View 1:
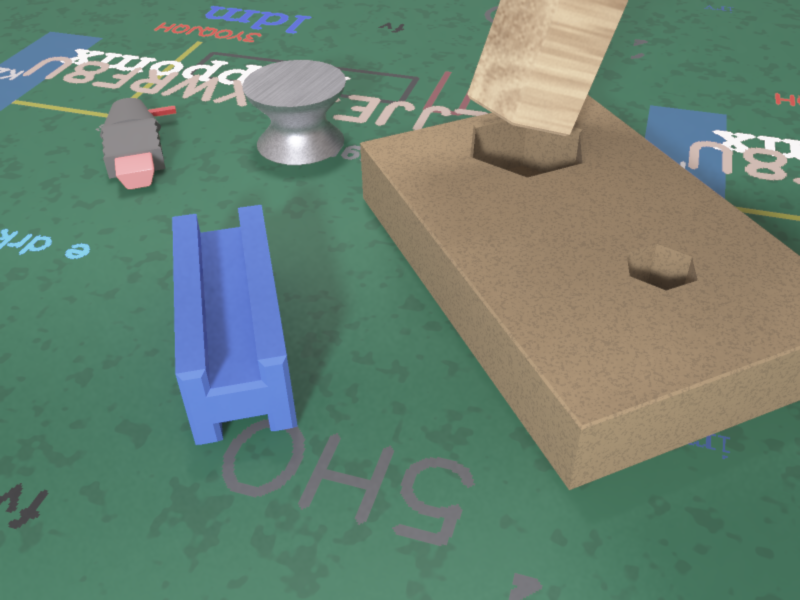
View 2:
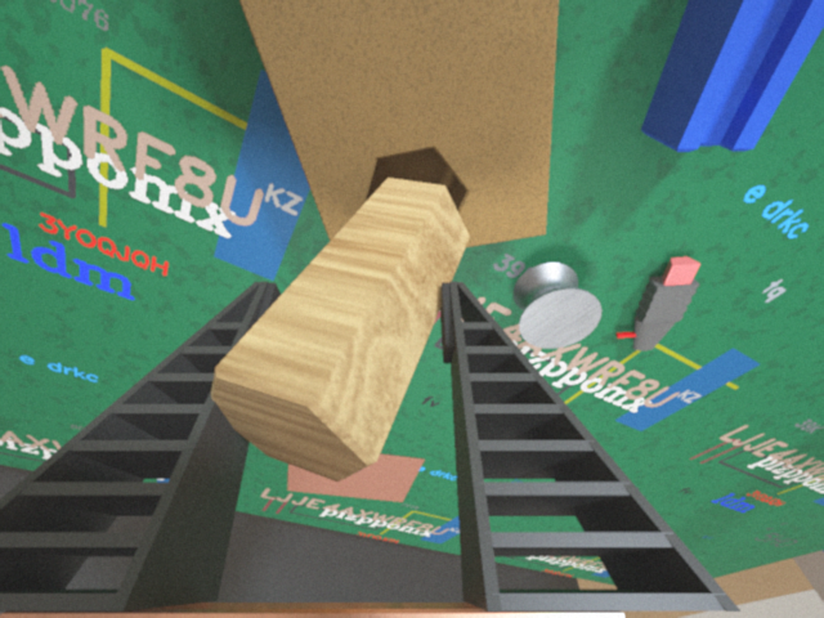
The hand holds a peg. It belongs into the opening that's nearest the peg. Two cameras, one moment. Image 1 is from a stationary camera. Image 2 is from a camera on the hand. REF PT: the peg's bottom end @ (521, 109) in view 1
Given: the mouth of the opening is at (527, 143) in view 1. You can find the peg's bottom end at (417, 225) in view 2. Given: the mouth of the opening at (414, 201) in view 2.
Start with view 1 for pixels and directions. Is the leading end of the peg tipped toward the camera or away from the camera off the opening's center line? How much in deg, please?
11° toward

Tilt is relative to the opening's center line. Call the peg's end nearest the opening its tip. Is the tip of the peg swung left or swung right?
It's swung left.

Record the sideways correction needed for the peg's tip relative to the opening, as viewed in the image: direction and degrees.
Right, 16°

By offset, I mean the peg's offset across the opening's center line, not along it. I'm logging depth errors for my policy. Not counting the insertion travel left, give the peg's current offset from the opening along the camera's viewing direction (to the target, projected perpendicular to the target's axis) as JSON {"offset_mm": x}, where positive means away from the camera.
{"offset_mm": 4.2}

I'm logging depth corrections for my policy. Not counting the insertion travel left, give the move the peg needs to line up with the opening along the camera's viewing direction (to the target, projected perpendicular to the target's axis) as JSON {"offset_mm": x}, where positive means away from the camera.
{"offset_mm": -4.2}

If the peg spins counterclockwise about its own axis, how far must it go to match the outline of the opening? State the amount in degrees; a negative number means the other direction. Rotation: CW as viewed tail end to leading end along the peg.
+11

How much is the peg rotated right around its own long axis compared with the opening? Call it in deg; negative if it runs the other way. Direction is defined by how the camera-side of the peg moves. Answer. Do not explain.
-11
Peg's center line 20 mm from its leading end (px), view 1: (546, 45)
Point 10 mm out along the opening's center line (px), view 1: (530, 113)
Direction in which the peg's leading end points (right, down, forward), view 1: [-0.29, 0.80, 0.52]
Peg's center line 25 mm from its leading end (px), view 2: (390, 268)
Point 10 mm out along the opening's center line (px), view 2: (414, 213)
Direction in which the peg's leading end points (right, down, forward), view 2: [0.32, -0.66, 0.68]
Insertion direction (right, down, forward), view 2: [0.00, -0.64, 0.77]
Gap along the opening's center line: 8.8 mm
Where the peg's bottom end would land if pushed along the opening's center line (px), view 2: (416, 214)
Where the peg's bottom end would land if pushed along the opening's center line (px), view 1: (519, 135)
